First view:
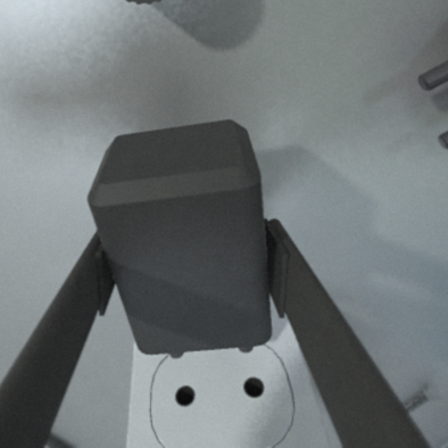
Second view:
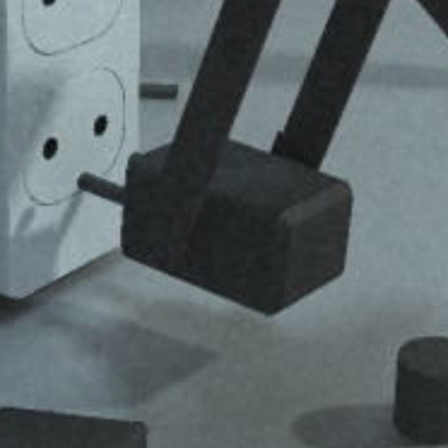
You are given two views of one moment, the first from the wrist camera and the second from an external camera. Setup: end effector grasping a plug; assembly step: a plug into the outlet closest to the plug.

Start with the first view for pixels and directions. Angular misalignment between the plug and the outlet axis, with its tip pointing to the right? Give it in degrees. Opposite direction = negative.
-1.4
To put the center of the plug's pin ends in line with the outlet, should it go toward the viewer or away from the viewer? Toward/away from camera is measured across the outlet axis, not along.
Toward
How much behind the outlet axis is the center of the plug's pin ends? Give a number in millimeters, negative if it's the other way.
6.3
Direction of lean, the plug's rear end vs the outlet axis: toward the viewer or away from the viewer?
Away
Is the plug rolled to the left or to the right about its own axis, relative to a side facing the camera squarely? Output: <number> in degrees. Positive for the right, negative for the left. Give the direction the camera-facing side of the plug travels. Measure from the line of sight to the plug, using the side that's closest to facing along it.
-7.3
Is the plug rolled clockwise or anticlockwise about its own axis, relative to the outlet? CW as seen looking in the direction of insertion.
Clockwise
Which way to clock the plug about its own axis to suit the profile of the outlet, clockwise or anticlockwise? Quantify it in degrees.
Anticlockwise, 2.5°
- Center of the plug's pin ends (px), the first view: (211, 349)
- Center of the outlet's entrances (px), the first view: (219, 391)
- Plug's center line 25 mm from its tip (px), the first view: (198, 285)
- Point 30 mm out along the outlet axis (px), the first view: (203, 324)
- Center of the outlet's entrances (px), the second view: (75, 136)
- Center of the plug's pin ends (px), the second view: (107, 169)
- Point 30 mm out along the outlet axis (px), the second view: (173, 166)
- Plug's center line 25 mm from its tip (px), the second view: (188, 200)
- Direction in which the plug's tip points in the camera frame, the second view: [-0.85, -0.27, 0.46]
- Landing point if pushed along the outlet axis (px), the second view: (76, 160)
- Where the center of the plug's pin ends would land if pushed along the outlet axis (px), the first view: (215, 369)
